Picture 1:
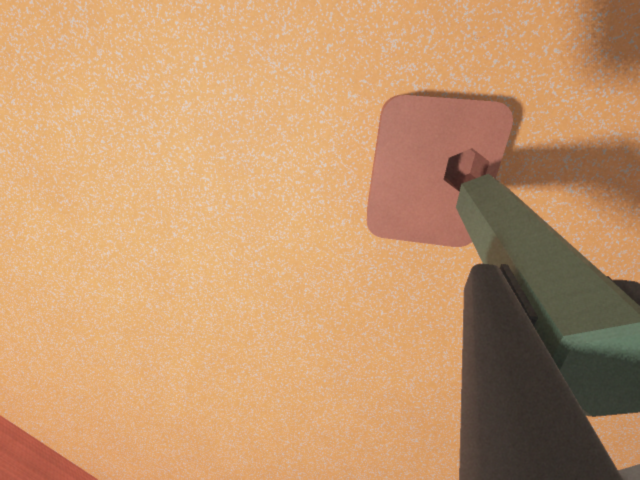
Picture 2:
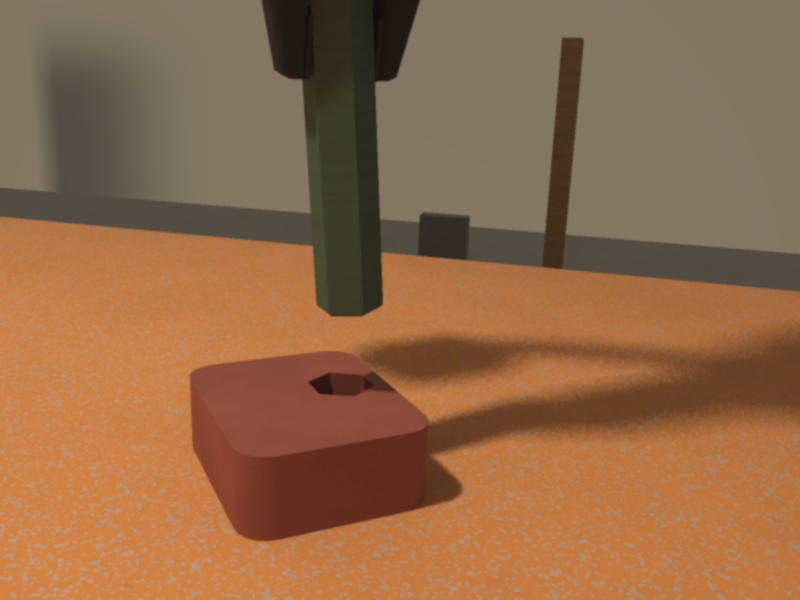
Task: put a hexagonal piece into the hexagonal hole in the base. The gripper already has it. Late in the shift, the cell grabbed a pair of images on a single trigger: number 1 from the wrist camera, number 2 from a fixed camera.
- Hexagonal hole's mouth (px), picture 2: (341, 384)
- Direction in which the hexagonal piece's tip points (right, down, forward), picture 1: [0.24, -0.41, 0.88]
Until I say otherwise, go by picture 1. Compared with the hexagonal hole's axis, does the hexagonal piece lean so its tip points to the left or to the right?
Right
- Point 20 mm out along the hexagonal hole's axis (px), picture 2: (342, 331)
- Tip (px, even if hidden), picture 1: (480, 197)
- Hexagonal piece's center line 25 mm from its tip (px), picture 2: (346, 237)
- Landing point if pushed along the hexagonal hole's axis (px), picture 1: (464, 181)
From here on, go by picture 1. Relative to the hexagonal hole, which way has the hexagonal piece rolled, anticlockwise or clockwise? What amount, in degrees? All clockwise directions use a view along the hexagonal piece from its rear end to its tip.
1° anticlockwise
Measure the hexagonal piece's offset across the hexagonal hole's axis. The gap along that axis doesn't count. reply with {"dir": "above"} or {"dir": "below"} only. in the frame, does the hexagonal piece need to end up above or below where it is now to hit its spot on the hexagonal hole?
{"dir": "above"}
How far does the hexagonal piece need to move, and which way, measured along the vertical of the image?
6 mm toward the top
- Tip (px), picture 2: (349, 307)
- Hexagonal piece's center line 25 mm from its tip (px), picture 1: (495, 216)
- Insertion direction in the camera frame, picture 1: [0.16, -0.41, 0.90]
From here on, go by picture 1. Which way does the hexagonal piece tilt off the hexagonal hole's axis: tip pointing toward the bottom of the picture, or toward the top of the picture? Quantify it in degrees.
0°
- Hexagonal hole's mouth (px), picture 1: (465, 170)
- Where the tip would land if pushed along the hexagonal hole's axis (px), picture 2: (348, 389)
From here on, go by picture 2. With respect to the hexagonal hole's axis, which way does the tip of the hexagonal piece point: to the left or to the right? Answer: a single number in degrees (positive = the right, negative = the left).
4
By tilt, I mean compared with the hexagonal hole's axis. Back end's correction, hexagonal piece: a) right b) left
a
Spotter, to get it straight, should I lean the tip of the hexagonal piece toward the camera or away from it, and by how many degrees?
Toward the camera, 2°
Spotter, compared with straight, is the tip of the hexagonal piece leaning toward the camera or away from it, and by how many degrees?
Away from the camera, 2°
